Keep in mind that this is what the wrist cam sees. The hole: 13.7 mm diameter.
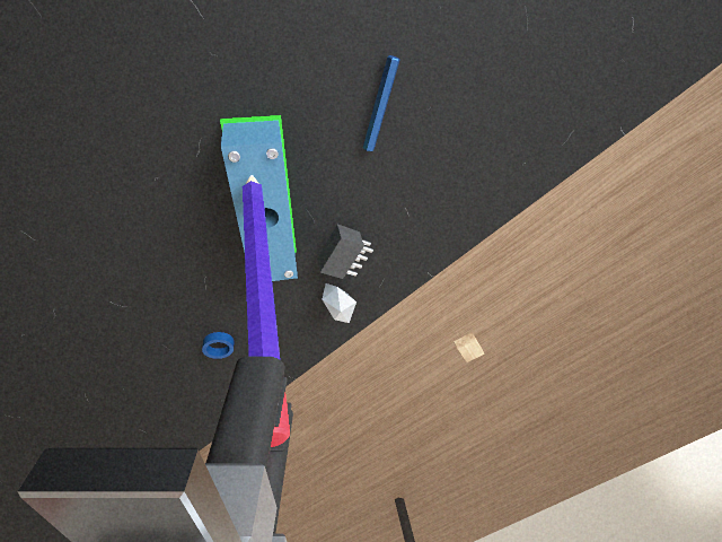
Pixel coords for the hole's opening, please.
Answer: (266, 218)

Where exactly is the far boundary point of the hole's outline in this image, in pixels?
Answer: (267, 227)

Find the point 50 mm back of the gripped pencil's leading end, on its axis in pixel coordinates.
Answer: (255, 233)

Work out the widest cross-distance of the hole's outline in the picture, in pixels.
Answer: 24 px

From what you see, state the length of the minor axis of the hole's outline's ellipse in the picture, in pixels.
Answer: 20 px

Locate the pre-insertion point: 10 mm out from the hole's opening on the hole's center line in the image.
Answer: (267, 227)

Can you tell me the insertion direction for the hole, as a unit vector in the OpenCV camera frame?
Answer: [-0.20, -0.65, 0.73]

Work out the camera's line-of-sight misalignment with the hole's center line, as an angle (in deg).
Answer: 34 degrees

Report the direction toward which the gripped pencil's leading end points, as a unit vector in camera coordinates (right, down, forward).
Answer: [-0.23, -0.68, 0.70]

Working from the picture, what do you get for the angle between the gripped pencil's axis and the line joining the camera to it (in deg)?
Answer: 30 degrees

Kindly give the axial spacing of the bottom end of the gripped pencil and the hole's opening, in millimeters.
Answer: 0.2 mm

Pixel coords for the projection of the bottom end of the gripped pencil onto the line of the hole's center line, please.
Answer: (266, 218)

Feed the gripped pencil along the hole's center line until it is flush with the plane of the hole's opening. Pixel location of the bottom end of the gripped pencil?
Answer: (251, 175)

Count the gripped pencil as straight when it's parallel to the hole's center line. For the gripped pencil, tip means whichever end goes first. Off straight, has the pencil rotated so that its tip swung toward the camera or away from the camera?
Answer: Toward the camera

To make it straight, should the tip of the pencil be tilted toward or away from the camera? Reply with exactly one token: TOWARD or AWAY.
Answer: AWAY

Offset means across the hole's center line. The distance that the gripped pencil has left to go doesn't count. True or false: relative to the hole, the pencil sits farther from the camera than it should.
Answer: False

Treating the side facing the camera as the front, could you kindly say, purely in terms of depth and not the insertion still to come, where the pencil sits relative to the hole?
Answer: In front of it

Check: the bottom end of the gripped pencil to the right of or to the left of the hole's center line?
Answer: Left

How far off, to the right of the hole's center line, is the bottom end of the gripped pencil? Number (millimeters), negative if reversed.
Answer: -7.4

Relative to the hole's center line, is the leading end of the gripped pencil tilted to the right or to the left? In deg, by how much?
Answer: Left, 2 degrees

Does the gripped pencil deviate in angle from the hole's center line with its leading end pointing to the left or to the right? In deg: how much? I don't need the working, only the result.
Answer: Left, 2 degrees

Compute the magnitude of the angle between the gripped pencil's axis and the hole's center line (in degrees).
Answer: 3 degrees

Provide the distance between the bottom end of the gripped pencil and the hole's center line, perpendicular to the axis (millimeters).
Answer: 28.1 mm
